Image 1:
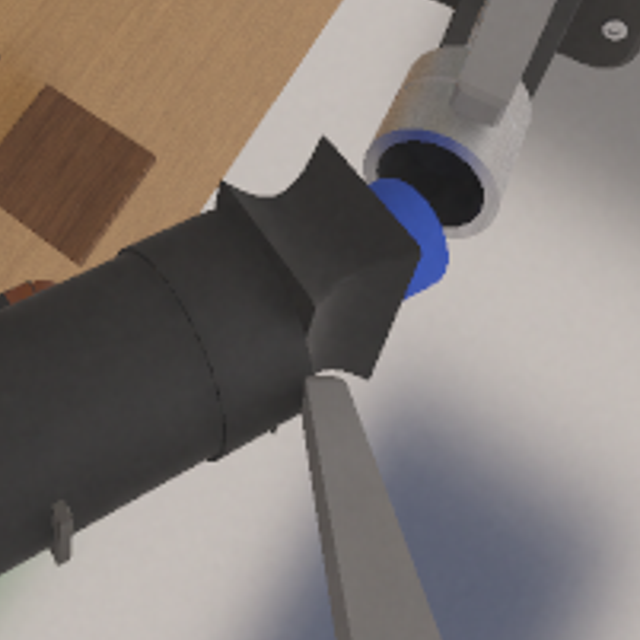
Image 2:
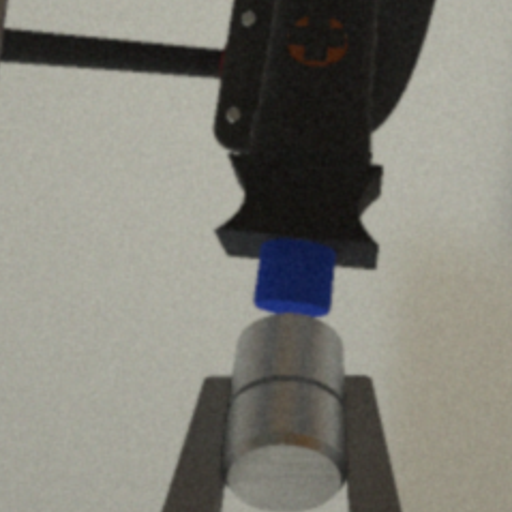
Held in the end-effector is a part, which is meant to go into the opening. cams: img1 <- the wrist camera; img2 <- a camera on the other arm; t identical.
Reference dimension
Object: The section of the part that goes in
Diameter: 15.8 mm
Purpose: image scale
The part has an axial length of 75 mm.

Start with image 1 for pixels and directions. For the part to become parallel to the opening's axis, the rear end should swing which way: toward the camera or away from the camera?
toward
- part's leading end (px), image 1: [410, 228]
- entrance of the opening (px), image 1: [429, 184]
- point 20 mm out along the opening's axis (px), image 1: [388, 277]
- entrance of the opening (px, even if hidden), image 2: [289, 351]
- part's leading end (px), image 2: [291, 309]
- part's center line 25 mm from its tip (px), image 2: [305, 190]
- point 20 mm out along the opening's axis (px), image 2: [293, 271]
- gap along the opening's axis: 10 mm
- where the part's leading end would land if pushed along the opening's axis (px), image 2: [289, 351]
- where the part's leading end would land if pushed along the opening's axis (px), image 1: [429, 184]
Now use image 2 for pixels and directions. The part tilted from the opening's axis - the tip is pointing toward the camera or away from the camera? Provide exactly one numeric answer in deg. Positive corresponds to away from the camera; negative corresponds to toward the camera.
31
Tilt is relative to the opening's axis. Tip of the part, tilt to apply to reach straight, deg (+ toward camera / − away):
31°
